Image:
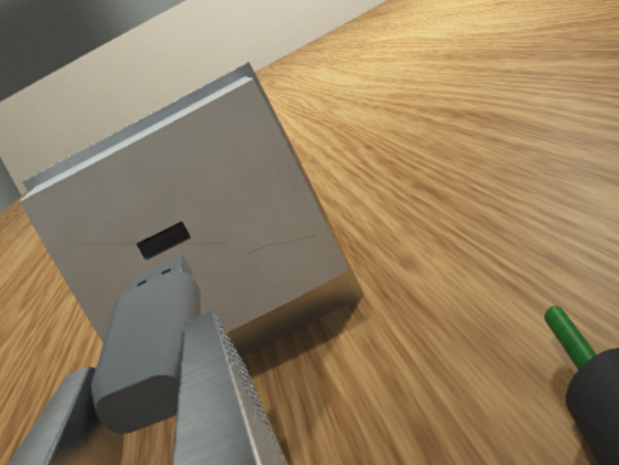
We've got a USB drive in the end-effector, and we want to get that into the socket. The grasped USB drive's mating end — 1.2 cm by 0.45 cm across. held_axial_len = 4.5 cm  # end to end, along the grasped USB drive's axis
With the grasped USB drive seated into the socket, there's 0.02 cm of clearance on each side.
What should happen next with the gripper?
Tilt the USB drive's rear end 3° toward the camera, pivoting on its tip. Then push it straight in.

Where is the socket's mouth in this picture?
(163, 241)

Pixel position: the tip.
(161, 275)

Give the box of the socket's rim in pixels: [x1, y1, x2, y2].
[135, 220, 191, 260]

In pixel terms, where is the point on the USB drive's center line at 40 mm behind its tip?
(145, 383)

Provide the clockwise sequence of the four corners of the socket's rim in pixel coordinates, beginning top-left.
(135, 243), (182, 220), (191, 238), (145, 260)

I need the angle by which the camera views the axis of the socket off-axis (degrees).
17°

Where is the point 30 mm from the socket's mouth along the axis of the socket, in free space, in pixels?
(159, 287)

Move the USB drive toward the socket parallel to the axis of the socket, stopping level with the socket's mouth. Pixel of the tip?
(164, 241)

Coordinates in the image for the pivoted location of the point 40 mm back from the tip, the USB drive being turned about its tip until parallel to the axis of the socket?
(152, 373)
